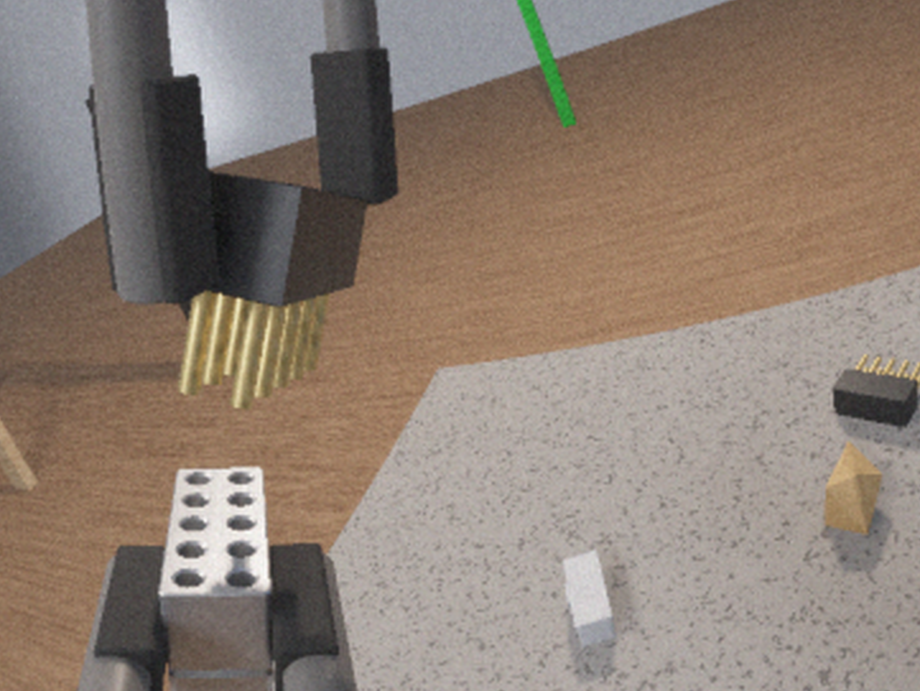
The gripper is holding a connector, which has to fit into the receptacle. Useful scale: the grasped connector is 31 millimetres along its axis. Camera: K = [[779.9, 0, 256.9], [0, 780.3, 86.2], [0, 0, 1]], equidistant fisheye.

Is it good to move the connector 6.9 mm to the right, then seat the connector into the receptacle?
Not yet. That move goes the wrong way. Swing the connector's back end 11° to the left and 8° toward the viewer, pivoting on its leading end. Roll it 22° anticlockwise, as seen from its back end. Shift the connector 6.9 mm to the left. Then push it straight in.
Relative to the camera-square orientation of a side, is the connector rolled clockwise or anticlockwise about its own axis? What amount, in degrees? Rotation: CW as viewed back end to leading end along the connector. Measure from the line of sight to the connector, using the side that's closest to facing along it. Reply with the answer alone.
18° clockwise
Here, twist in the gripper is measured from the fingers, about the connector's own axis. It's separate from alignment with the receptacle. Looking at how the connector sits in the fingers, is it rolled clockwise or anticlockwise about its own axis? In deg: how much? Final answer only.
14° anticlockwise
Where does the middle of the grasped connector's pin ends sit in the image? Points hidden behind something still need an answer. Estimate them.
(254, 379)
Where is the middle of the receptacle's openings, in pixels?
(217, 523)
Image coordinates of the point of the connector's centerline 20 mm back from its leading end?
(276, 256)
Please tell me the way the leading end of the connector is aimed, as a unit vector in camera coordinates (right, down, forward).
[-0.17, 0.98, -0.13]
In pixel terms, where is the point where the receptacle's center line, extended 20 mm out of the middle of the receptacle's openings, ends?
(212, 420)
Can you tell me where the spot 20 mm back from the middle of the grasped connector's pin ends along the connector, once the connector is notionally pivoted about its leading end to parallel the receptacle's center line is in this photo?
(251, 257)
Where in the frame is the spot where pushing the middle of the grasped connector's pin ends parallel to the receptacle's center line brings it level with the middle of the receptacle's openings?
(258, 523)
